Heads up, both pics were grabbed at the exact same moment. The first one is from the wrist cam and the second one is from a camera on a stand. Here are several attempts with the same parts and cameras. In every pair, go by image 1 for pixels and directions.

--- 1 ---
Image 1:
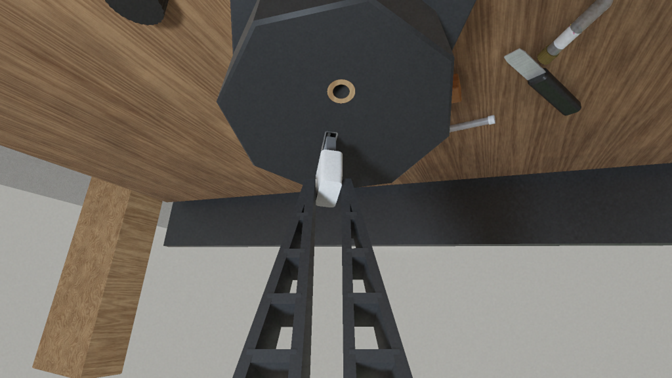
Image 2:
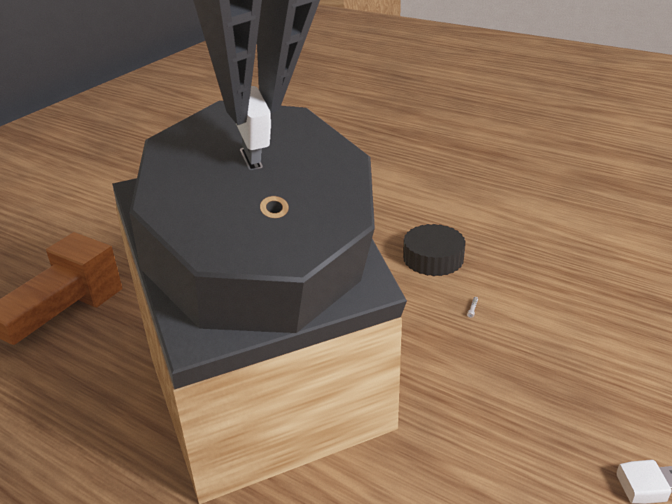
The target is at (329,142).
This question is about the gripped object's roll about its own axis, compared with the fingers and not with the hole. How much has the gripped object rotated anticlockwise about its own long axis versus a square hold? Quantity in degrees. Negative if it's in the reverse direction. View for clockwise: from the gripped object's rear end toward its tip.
-12

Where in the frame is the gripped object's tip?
(329,145)

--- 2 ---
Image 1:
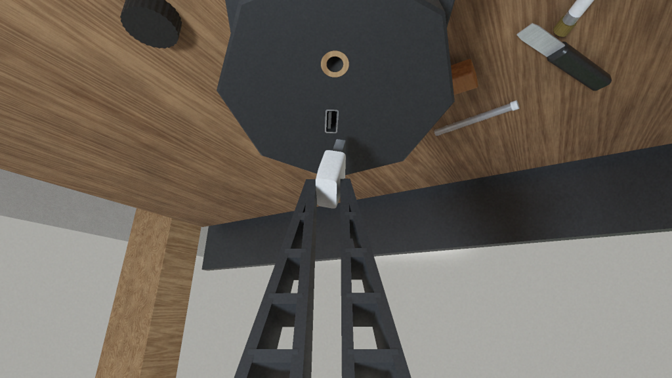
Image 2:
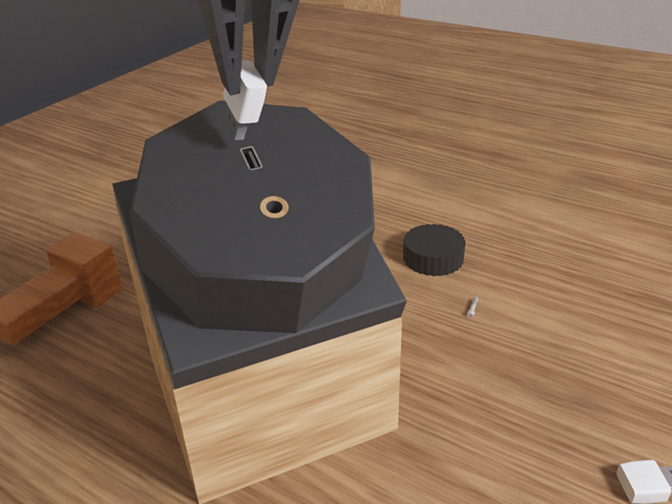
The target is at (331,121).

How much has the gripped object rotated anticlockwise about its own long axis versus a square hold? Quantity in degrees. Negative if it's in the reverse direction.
-1

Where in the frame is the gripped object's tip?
(340,149)

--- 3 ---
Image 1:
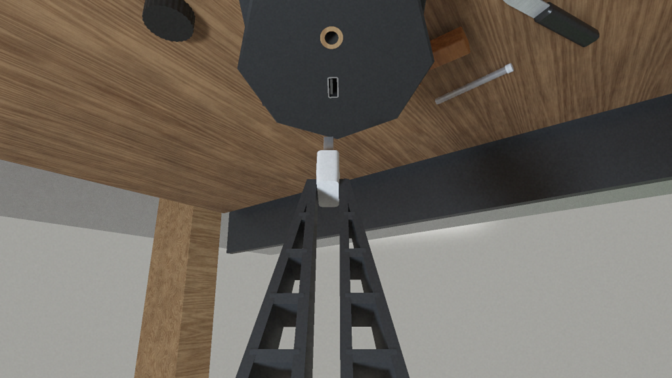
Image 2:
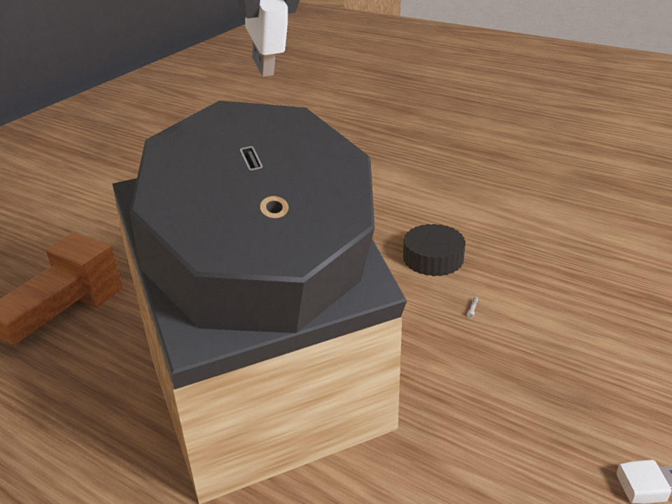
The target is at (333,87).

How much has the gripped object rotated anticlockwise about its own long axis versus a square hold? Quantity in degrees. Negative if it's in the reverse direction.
0

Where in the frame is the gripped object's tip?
(329,145)

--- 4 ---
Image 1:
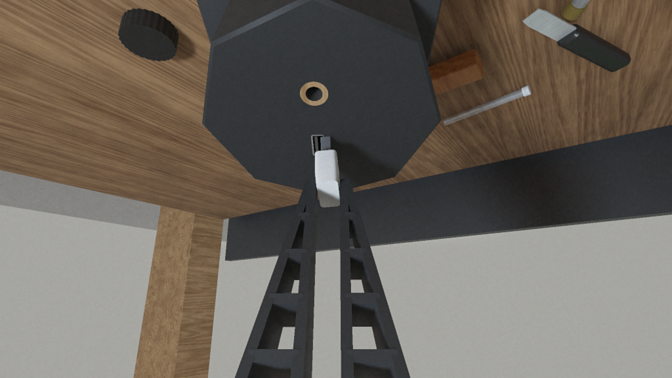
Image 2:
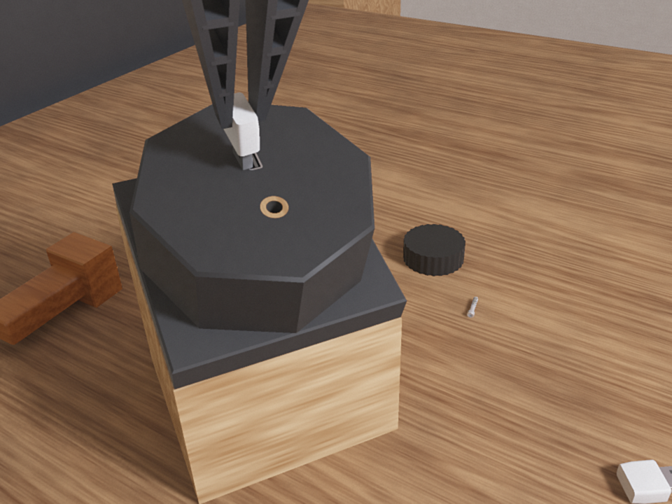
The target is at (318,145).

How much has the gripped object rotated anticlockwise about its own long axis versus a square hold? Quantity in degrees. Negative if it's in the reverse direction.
3

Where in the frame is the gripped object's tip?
(326,145)

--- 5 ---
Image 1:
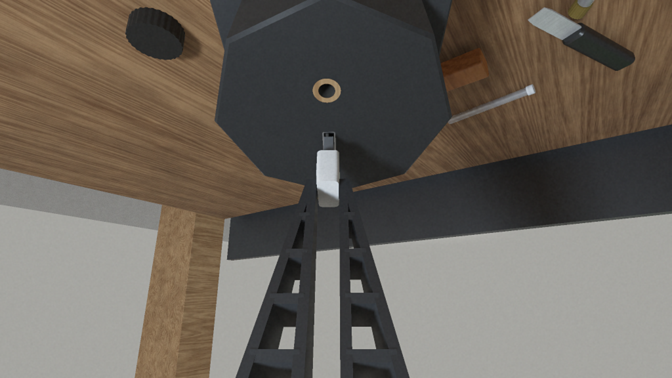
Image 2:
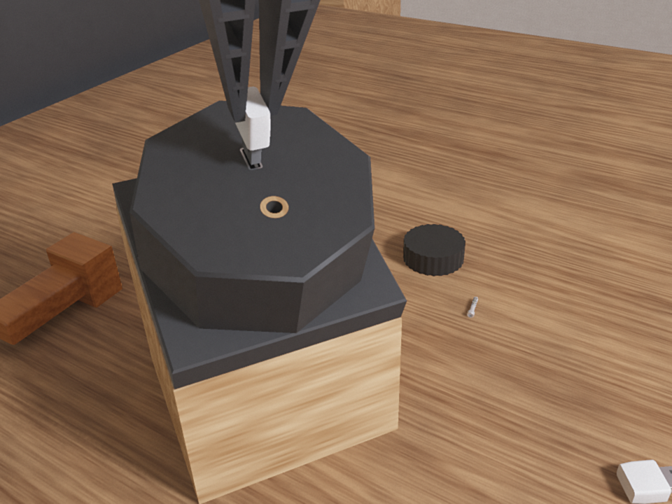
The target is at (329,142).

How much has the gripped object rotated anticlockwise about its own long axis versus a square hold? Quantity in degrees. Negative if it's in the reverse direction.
0

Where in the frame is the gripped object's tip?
(329,145)
